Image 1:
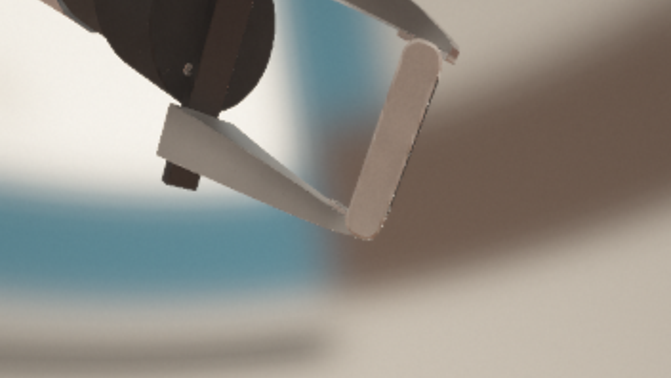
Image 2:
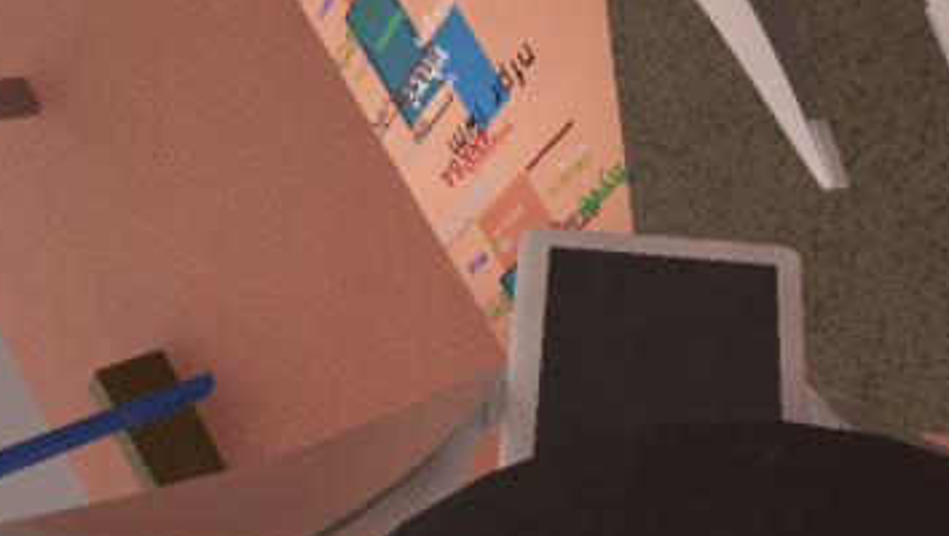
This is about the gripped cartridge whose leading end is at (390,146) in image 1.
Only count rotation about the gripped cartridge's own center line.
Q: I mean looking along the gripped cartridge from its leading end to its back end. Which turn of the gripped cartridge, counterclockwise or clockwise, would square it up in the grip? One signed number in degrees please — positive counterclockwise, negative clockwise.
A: -5
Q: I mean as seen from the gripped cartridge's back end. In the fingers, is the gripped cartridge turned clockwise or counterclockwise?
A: clockwise
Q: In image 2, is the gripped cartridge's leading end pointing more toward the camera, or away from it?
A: away
